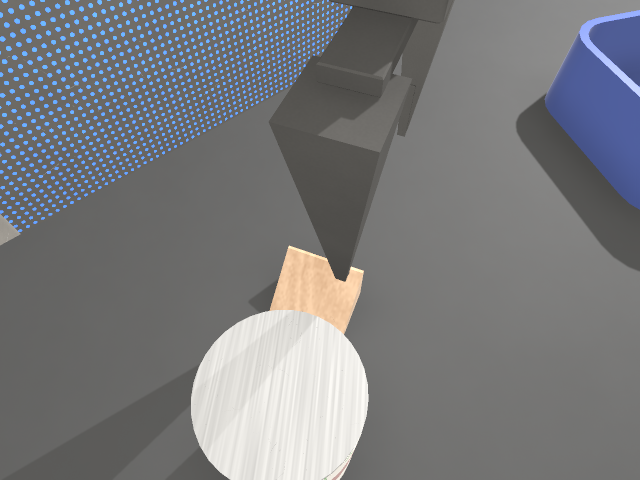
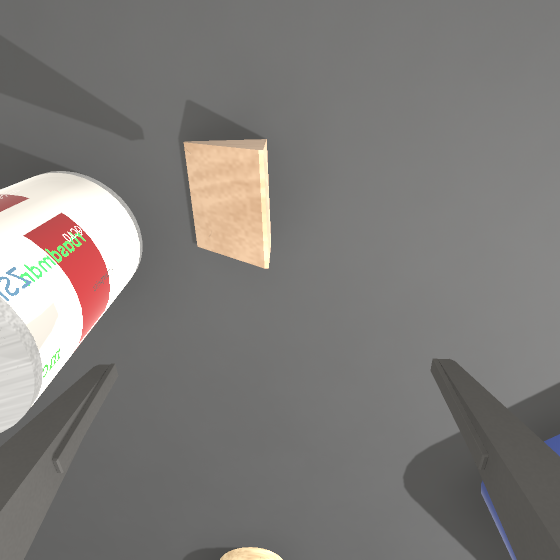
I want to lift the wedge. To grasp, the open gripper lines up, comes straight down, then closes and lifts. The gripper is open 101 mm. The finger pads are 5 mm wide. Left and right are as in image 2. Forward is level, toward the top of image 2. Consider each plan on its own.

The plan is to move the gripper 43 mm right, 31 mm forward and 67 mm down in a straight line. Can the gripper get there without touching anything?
Yes.

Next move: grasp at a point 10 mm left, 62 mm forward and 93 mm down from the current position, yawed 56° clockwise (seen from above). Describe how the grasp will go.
A finger catches its edge, and pushes it aside.

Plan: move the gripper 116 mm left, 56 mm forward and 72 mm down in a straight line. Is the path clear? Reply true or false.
false
